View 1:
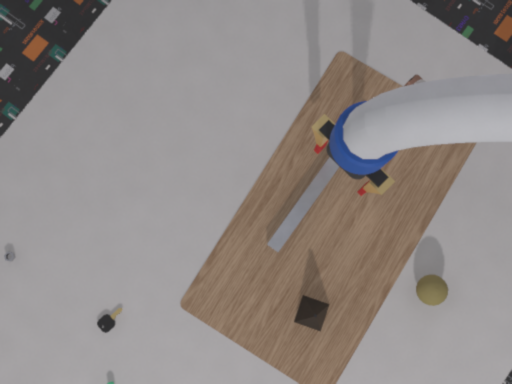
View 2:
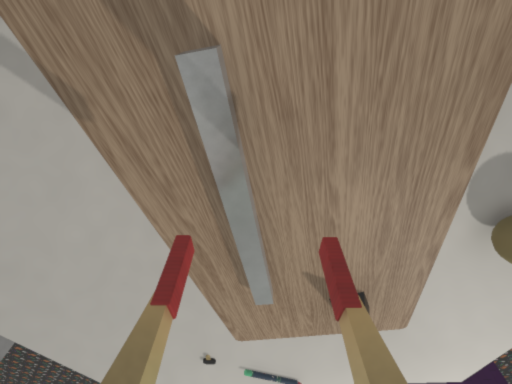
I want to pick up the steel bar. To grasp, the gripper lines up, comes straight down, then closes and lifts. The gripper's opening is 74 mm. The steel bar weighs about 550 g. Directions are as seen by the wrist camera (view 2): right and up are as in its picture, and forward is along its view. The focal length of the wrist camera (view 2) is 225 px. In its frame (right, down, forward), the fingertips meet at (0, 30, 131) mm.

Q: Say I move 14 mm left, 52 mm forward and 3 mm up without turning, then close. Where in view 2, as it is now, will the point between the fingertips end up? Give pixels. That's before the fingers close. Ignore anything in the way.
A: (238, 225)

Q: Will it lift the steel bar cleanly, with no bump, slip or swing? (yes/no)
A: yes
